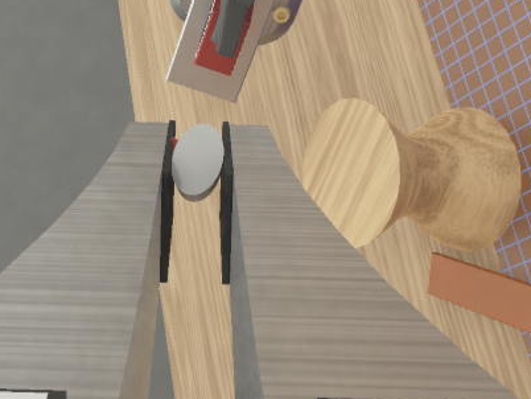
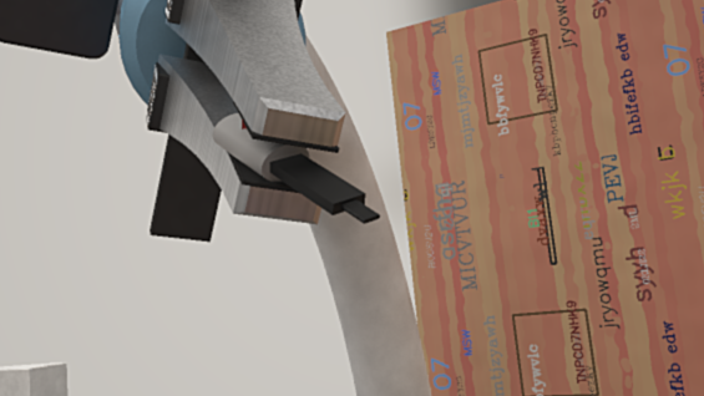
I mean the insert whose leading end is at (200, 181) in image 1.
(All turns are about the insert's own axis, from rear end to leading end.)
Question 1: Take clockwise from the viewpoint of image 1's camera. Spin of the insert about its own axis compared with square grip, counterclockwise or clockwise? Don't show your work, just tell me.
clockwise
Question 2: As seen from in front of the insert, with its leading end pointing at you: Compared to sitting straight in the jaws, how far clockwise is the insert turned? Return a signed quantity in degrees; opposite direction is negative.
-15
